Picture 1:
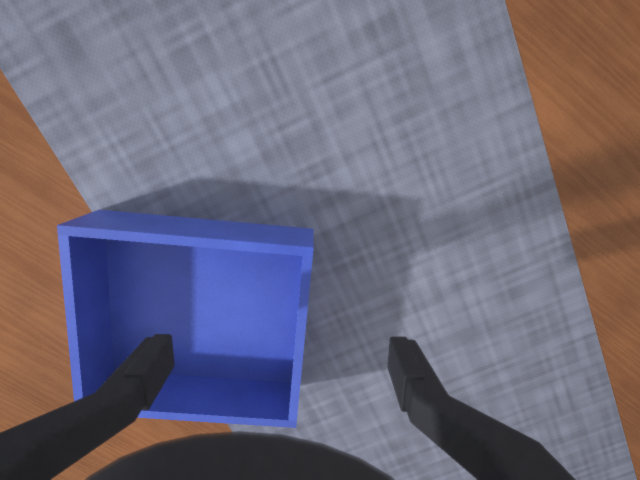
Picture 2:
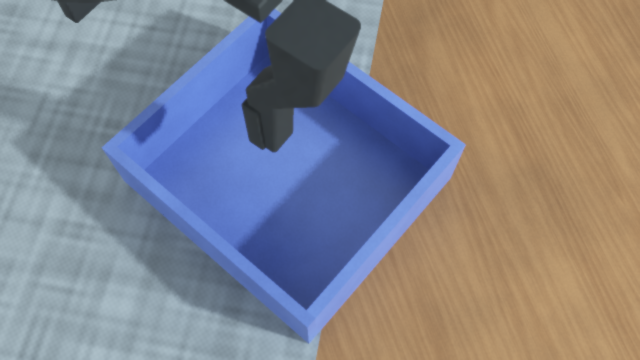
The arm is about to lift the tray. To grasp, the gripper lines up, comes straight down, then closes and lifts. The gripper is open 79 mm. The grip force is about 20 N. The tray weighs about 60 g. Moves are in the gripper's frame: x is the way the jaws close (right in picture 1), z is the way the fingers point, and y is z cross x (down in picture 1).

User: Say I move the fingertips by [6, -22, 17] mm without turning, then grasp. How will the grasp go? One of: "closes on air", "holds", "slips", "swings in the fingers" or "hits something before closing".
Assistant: closes on air

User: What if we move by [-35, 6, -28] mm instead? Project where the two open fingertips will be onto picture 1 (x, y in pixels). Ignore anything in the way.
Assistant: [24, 420] and [290, 421]

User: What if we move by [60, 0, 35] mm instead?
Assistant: [331, 308] and [501, 310]

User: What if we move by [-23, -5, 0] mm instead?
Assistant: [109, 338] and [327, 340]

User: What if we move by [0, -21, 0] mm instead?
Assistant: [168, 297] and [392, 299]

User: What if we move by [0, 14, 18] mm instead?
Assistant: [191, 355] and [377, 357]

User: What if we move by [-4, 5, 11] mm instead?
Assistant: [174, 346] and [371, 348]
